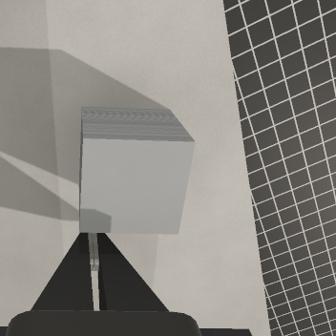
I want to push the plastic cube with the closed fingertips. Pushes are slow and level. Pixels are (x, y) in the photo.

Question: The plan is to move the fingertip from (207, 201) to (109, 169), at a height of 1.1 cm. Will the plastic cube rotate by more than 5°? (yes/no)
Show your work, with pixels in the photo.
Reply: In the photo, it goes mostly left.
The center of mass is at (127, 167). Projected to the push's height, it's at (125, 159).
The push's line passes below the center of mass.
Pushing left, below the center of mass, turns it clockwise.
Answer: yes
